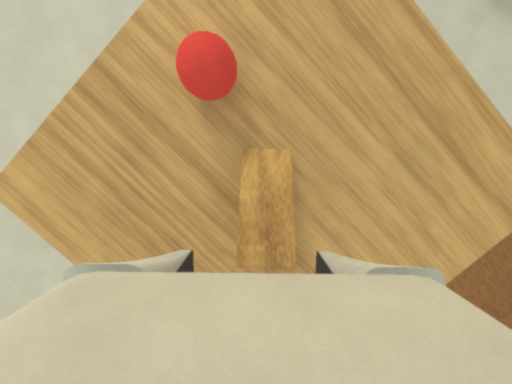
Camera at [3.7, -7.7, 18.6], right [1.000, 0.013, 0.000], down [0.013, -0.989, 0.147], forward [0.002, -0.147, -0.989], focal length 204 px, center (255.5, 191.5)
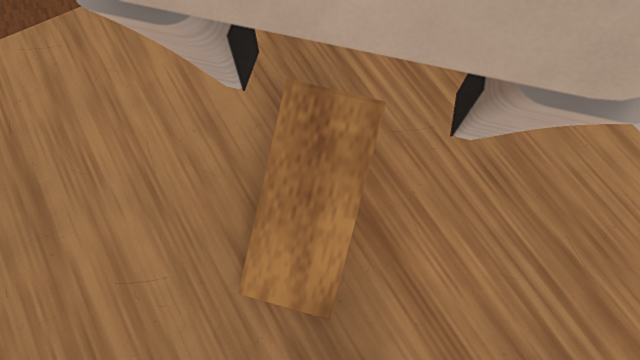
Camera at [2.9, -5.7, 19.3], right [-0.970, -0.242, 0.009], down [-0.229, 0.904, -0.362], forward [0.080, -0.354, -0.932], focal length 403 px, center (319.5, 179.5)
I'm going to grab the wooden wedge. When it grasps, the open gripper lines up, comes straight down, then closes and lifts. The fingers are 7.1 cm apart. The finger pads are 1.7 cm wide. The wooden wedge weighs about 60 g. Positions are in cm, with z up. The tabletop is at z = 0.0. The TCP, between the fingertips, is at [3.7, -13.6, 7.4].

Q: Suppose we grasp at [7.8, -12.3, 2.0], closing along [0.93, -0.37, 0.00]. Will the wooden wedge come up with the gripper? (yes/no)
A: no
